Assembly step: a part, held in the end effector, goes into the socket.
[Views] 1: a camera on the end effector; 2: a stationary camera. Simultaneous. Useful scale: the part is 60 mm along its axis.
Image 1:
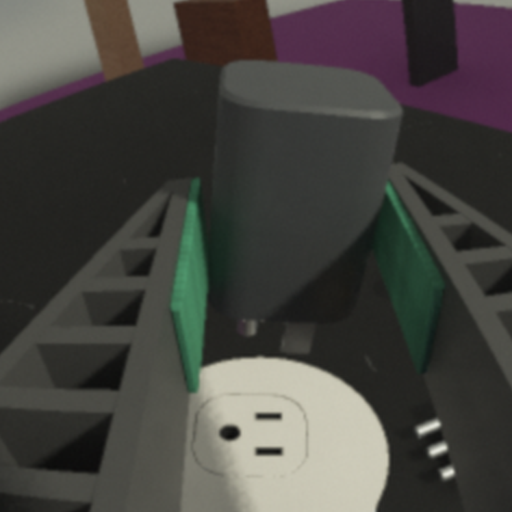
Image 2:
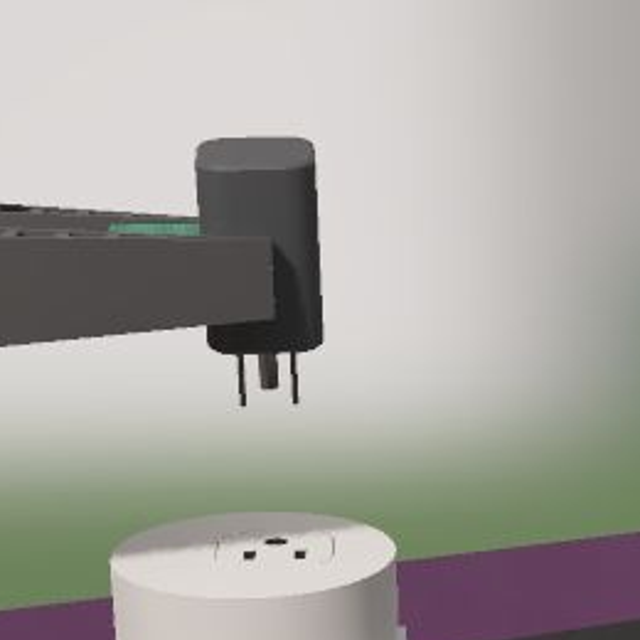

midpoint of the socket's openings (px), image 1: (250, 433)
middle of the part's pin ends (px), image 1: (271, 331)
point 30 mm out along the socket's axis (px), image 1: (252, 364)
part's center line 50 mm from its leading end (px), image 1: (301, 133)
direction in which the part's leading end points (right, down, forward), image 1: [-0.07, 0.88, 0.47]
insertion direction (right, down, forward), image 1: [0.02, 0.89, 0.46]
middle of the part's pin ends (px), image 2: (269, 395)
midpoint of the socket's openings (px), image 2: (275, 548)
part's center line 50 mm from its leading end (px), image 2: (257, 192)
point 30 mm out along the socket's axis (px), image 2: (269, 434)
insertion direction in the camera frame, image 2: [0.00, 0.92, 0.38]
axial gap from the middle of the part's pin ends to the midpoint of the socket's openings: 40.9 mm
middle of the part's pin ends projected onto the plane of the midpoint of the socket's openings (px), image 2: (276, 553)
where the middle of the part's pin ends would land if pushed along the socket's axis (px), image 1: (265, 431)
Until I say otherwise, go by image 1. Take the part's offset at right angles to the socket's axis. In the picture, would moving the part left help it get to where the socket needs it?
Yes
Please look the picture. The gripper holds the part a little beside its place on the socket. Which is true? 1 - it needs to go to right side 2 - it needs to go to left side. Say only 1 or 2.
2
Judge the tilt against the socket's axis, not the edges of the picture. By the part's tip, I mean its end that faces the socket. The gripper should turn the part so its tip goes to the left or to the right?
So the tip goes to the right.
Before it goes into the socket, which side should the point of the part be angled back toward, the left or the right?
It should be angled back toward the right.
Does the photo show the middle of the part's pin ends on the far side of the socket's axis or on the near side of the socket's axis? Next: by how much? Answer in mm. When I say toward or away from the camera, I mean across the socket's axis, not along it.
far side, 0.7 mm
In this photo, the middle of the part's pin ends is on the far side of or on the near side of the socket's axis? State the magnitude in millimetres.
far side, 0.7 mm
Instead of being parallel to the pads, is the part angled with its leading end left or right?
left
